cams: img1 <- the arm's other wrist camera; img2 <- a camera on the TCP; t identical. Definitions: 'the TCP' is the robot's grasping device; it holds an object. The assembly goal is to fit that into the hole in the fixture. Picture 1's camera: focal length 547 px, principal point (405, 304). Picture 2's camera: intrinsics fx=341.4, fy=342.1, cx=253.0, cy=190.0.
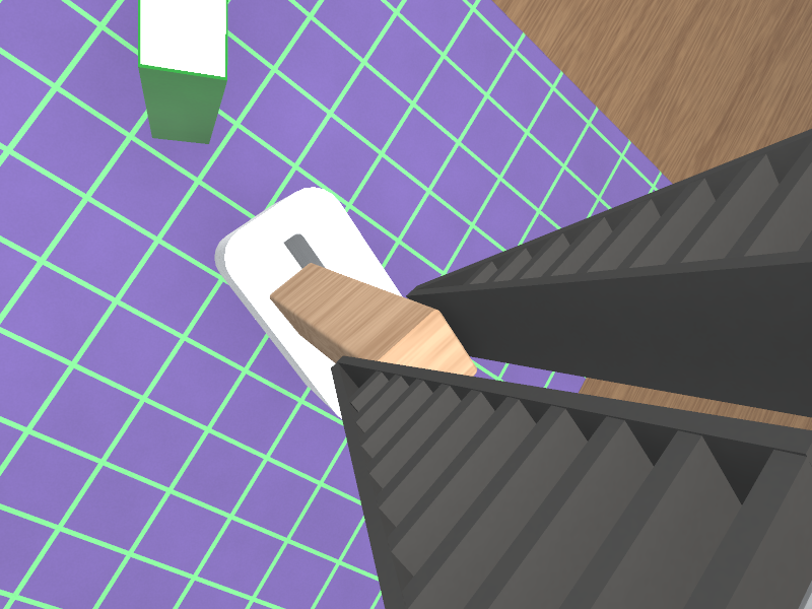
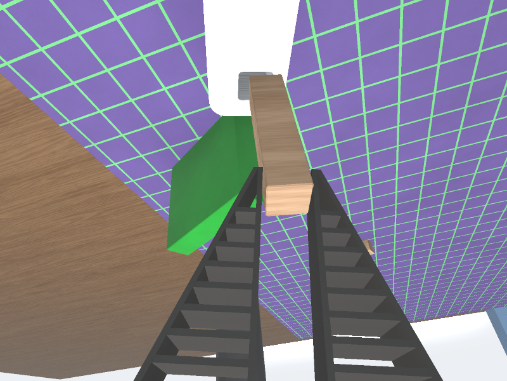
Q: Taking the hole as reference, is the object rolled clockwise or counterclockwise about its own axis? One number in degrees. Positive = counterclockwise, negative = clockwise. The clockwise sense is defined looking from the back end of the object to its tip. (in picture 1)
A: 3

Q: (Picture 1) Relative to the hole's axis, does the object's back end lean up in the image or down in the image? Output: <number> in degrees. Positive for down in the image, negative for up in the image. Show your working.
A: Tip at (305, 299)
50 mm back along its center line: (366, 334)
If it were straight, that would be at (351, 313)
The difference has a component of 21.7 px down in the image
At about 4.12 px/mm, that's 21.7 / 4.12 = 5.3 mm
Its back end leans asin(5.3 / 50) = 6° that way, so its tip points up in the image
Answer: 6

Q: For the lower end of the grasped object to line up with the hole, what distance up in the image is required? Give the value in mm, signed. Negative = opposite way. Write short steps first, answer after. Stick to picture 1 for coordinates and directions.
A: Tip at (305, 299), hole at (294, 271)
Gap along the axis ≈ 11.8 mm
Pushed straight in, it lands at (298, 297)
Its miss has a component of 25.5 px down in the image
Scale that way ≈ 2.93 px/mm
Offset = 25.5 / 2.93 = 8.7 mm
Answer: 8.7

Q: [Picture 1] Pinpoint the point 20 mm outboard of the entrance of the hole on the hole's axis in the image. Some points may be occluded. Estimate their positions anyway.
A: (306, 273)

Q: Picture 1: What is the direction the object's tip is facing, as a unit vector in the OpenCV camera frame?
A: [-0.45, -0.18, 0.87]

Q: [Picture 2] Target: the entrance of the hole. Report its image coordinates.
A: (255, 87)

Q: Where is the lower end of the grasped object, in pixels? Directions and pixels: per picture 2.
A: (265, 89)

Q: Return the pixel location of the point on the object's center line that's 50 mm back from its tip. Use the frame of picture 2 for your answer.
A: (277, 149)

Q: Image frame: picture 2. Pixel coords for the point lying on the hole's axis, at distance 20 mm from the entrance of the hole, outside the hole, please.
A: (258, 111)

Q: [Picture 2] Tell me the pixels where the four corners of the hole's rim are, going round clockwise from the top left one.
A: (238, 73), (274, 73), (270, 101), (238, 101)

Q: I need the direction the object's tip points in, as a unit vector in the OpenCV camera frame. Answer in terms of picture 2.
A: [-0.09, -0.73, 0.68]

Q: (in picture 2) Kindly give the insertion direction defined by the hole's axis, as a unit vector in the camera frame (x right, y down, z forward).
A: [-0.08, -0.81, 0.58]

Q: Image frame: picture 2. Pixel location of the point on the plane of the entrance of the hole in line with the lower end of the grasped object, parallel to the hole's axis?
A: (263, 76)
